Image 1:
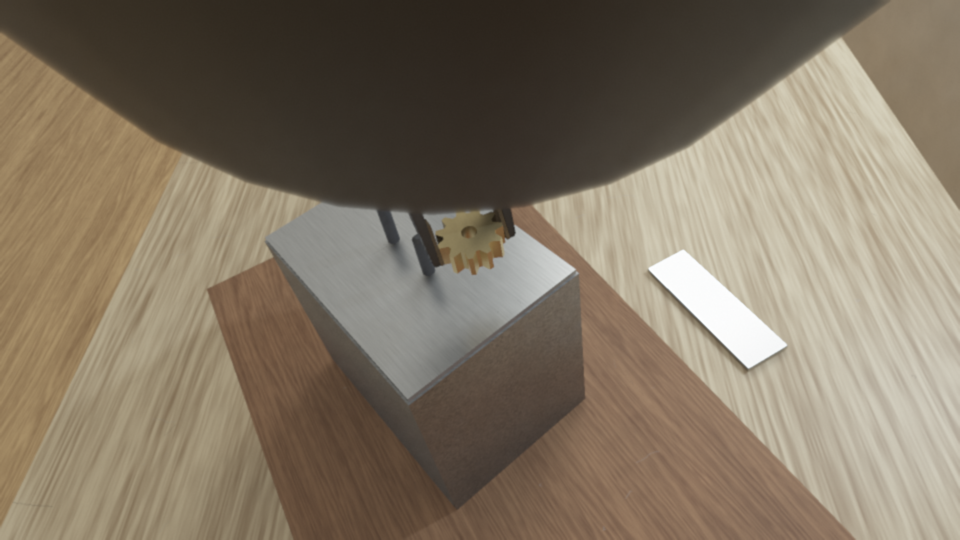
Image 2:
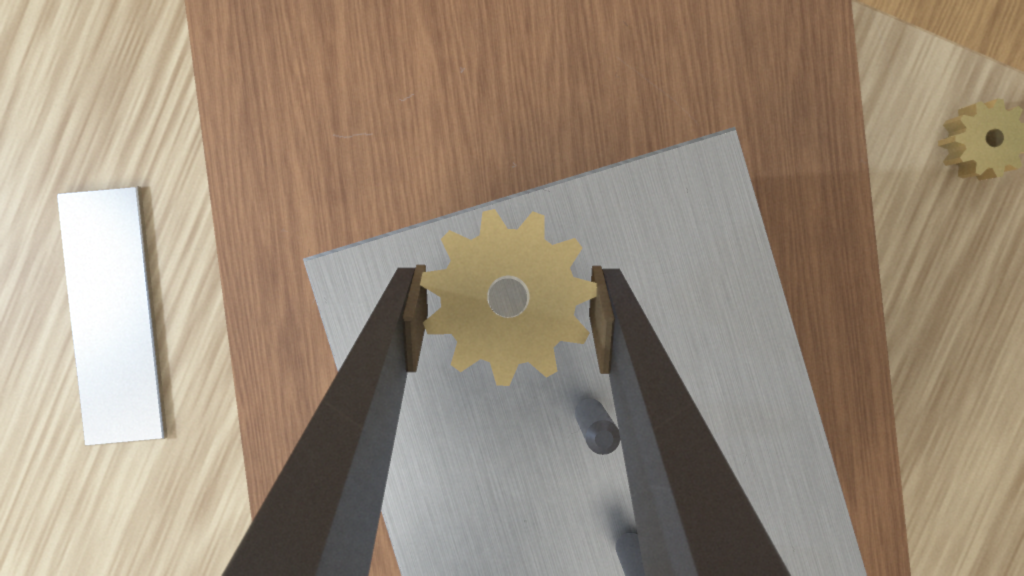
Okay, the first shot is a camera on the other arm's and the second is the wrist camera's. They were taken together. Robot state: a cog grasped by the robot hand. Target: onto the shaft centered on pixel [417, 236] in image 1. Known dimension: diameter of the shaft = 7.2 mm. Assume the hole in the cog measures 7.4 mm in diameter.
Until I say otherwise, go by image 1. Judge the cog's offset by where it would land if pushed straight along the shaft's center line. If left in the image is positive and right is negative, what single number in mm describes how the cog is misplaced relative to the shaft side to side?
-24.0 mm
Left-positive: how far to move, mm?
24.0 mm
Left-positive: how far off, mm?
-24.0 mm
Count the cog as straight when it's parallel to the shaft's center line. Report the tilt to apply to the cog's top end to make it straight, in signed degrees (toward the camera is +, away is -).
-3°
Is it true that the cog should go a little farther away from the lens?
Yes
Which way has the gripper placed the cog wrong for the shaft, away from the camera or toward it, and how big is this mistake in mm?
Toward the camera, 25.6 mm.
